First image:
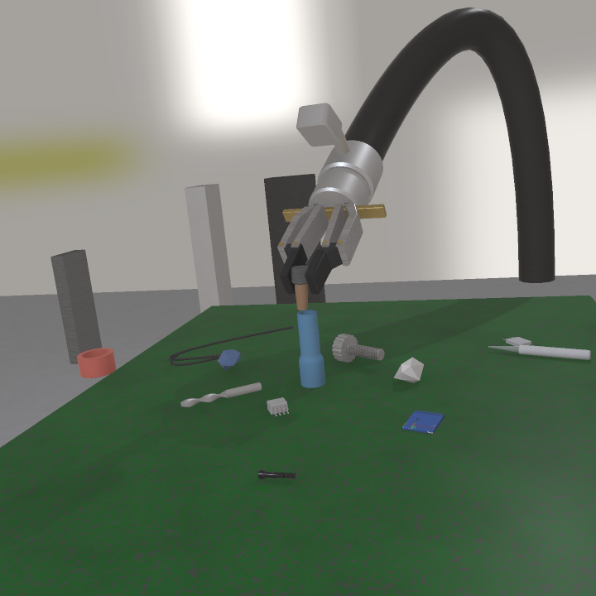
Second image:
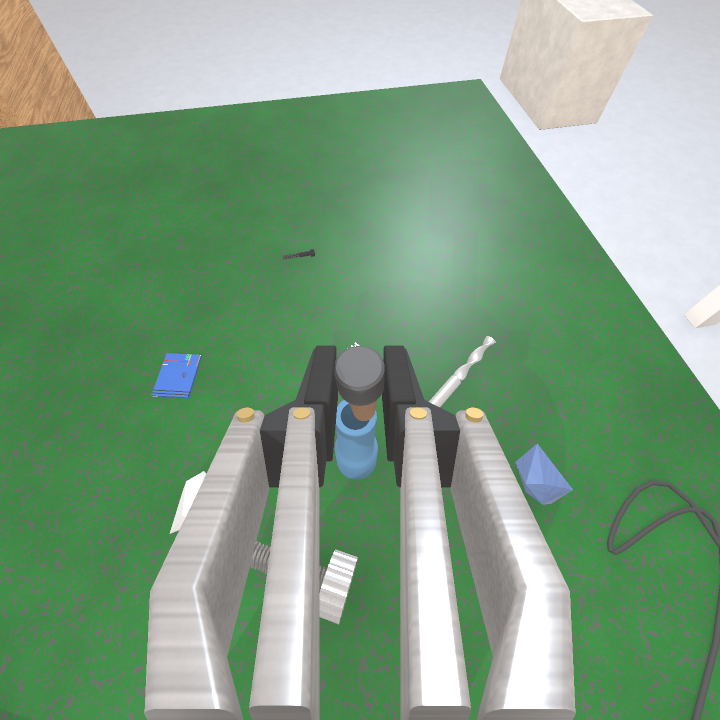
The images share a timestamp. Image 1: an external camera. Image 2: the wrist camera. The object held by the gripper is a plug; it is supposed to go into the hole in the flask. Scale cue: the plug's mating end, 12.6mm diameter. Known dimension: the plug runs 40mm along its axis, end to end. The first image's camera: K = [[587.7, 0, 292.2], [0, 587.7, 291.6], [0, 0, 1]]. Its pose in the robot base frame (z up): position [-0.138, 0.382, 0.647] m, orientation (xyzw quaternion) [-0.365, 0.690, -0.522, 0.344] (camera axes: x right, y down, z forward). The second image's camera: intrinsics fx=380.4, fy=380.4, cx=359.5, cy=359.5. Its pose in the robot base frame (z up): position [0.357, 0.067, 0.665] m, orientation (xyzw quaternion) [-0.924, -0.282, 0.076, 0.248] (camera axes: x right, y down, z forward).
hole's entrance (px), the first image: [306, 312]
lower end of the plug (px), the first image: [302, 309]
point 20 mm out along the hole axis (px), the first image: [305, 291]
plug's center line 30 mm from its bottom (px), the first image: [301, 277]
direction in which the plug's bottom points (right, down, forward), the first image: [0.04, 0.97, 0.24]
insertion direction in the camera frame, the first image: [0.09, 0.97, 0.22]
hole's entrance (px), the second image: [355, 415]
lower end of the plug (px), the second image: [364, 410]
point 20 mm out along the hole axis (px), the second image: [354, 396]
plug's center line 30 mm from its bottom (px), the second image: [360, 379]
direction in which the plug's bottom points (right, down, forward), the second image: [0.05, 0.50, 0.87]
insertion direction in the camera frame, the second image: [0.00, 0.50, 0.87]
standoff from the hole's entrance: 3.5 mm
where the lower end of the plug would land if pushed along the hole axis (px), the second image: [364, 413]
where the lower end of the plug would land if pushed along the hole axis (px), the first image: [302, 312]
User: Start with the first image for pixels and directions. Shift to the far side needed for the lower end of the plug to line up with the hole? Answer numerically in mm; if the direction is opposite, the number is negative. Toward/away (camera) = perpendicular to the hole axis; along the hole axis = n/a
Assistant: -0.9
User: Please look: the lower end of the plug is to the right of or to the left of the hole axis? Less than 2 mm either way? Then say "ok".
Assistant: left
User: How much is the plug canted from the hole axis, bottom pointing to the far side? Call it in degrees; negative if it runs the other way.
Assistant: 1
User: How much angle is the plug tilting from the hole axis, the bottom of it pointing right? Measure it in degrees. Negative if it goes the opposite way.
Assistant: -3
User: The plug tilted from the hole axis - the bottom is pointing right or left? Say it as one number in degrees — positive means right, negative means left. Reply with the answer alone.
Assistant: -3
